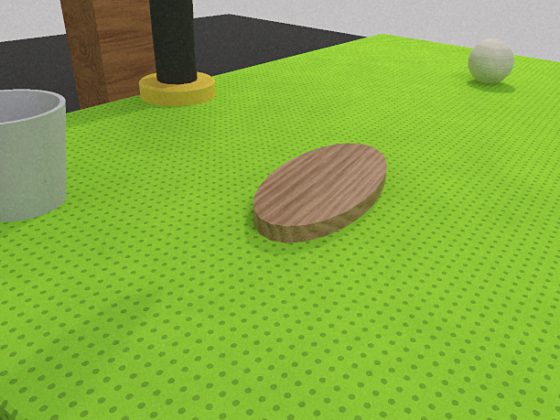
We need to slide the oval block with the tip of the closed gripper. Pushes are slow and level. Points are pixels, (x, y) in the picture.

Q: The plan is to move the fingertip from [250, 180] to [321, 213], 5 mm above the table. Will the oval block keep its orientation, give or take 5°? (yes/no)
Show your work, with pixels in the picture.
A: In the picture, it goes mostly right.
The center of mass is at [325, 184].
The push's line passes below the center of mass.
Pushing right, below the center of mass, turns it counterclockwise.
Answer: no
